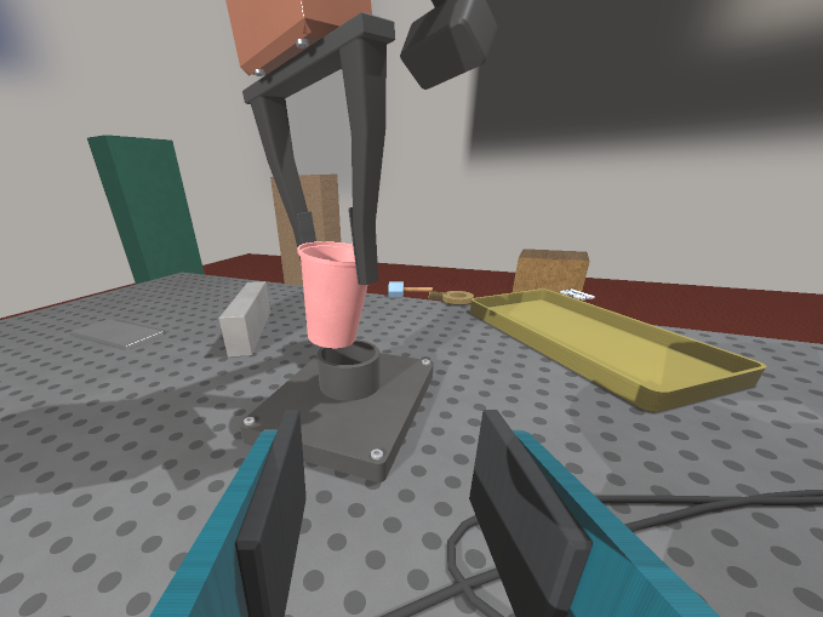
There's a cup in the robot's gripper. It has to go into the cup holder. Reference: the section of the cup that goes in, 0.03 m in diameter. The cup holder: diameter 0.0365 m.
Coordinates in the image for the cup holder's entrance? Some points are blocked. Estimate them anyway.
[348, 352]

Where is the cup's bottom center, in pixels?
[331, 336]

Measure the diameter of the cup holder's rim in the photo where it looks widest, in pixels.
55

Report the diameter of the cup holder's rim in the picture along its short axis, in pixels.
24

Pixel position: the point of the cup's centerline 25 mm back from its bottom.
[334, 299]

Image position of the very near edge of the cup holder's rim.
[349, 364]

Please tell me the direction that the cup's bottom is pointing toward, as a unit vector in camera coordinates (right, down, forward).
[-0.10, 0.85, 0.51]

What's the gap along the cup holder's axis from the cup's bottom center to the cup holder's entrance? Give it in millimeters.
13.8 mm

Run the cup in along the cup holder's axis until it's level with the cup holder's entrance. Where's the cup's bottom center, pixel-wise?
[333, 356]

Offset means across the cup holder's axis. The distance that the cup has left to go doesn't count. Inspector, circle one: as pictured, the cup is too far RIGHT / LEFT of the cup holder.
Left

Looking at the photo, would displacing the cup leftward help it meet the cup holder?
No

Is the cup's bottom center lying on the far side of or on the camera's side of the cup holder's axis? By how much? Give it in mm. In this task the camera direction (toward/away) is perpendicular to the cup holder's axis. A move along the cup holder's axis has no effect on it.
4.6 mm to the camera's side

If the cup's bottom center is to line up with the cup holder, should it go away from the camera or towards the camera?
away

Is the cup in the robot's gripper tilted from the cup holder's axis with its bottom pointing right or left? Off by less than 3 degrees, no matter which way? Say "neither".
left

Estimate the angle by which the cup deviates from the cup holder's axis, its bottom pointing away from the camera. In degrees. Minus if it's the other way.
4
